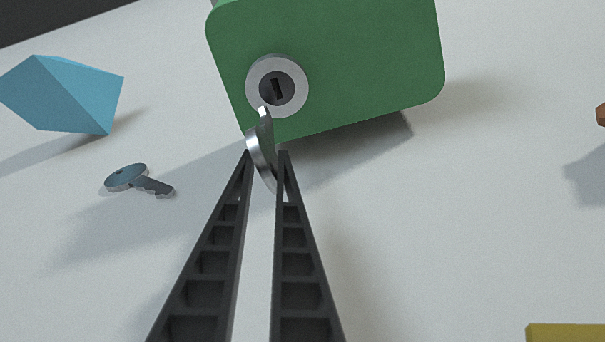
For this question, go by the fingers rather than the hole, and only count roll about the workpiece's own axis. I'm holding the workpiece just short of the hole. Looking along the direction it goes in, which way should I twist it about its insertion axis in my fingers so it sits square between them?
Clockwise
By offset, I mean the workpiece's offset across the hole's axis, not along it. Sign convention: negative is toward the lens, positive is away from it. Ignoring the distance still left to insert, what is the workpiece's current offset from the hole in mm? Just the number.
7.0
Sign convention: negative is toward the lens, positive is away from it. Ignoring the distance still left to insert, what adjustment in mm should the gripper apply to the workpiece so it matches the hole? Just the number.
-7.0
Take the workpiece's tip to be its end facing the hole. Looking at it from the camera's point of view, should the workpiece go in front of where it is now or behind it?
front
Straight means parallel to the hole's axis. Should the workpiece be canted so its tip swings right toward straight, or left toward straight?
Right
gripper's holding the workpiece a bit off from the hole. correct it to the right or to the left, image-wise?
to the right
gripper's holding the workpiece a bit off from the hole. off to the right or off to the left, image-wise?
to the left
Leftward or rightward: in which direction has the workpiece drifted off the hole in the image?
Leftward
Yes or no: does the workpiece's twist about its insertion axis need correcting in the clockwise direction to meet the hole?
Yes
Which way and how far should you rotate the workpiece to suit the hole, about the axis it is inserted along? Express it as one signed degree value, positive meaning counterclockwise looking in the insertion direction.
-9°
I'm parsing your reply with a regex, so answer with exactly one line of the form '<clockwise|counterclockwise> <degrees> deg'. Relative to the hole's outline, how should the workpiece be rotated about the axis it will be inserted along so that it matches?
clockwise 9 deg
